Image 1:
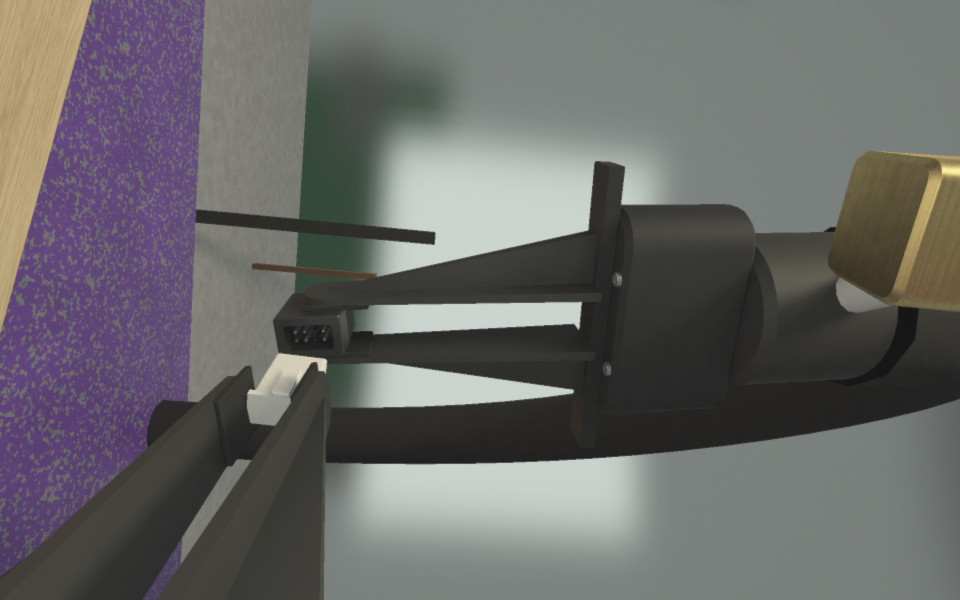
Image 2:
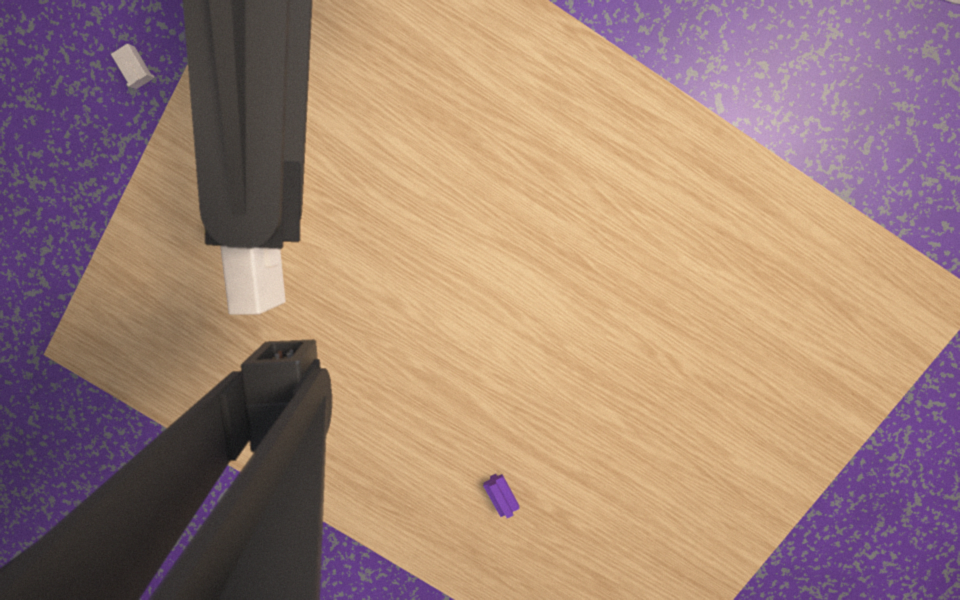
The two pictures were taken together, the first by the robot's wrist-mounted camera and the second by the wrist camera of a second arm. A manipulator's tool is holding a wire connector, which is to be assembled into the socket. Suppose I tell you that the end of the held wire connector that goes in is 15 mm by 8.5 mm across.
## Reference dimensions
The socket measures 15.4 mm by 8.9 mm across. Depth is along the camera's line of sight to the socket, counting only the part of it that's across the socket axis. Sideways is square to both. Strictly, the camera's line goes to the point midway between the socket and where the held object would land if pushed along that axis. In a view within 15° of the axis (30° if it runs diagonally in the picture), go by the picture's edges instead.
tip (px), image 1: (301, 367)
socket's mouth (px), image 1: (308, 338)
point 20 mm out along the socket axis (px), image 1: (292, 366)
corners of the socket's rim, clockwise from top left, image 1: (282, 326), (331, 324), (334, 349), (286, 351)
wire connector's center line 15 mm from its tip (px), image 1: (288, 393)
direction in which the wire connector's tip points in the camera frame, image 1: [-0.06, -0.36, 0.93]
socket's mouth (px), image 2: (280, 350)
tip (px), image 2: (258, 308)
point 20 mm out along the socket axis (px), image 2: (273, 276)
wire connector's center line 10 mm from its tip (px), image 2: (254, 270)
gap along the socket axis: 12 mm
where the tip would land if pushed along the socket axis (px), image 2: (263, 351)
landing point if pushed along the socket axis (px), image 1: (310, 351)
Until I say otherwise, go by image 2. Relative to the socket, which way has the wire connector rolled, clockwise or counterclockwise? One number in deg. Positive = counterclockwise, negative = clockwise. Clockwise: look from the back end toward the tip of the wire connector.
-12
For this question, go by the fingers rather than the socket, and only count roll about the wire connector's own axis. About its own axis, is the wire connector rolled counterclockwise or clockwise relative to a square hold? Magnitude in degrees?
clockwise, 12°
